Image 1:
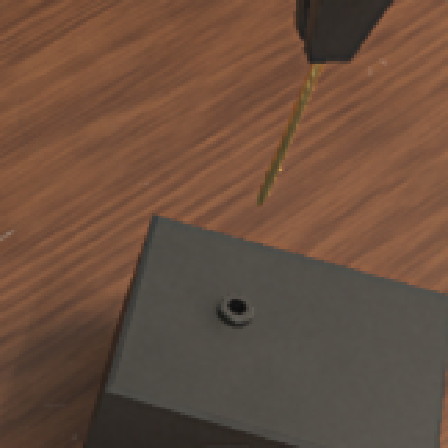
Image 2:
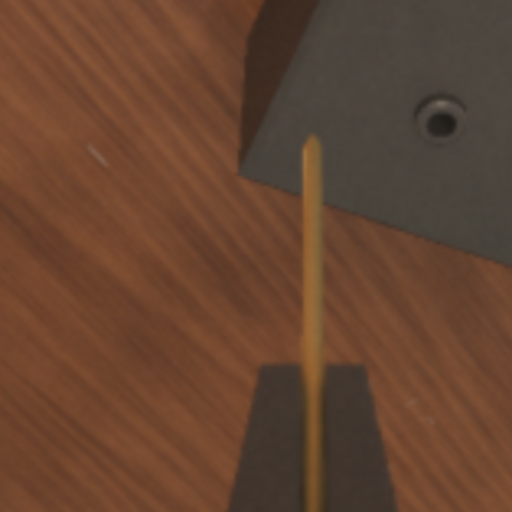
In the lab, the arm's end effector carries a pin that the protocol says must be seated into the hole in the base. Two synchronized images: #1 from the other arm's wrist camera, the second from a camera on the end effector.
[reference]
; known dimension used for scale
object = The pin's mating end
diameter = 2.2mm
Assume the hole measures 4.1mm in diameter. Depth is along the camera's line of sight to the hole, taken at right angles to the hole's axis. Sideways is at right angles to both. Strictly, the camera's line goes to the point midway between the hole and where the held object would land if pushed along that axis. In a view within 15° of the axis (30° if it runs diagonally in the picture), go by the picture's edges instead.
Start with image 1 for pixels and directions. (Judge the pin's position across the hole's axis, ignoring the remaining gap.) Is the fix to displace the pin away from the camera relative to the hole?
No
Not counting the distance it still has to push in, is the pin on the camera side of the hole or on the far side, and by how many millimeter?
On the far side, 17.8 mm.
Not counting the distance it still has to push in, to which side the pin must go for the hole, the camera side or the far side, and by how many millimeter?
To the camera side, 17.8 mm.
